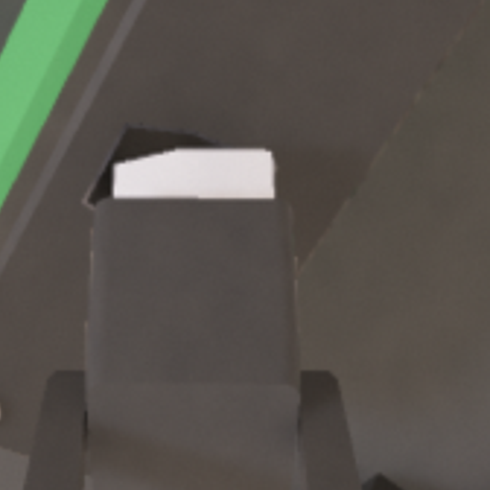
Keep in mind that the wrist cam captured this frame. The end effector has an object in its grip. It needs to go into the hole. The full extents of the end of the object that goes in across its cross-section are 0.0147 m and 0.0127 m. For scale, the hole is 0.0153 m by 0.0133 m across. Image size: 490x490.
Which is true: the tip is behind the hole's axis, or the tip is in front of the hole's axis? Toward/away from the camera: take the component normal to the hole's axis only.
In front

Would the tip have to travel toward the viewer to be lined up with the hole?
No

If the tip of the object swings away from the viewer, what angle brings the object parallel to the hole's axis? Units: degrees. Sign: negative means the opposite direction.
10.3

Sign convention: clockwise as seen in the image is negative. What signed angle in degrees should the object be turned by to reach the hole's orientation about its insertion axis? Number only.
-27.8

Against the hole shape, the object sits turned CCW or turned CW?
CCW

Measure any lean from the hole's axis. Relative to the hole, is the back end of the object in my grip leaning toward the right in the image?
No

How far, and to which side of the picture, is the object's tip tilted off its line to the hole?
6.1° to the right
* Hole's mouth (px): (175, 192)
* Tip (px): (192, 198)
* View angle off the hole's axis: 32.6°
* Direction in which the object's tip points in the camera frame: [0.00, -0.77, 0.64]
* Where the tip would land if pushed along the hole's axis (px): (188, 171)
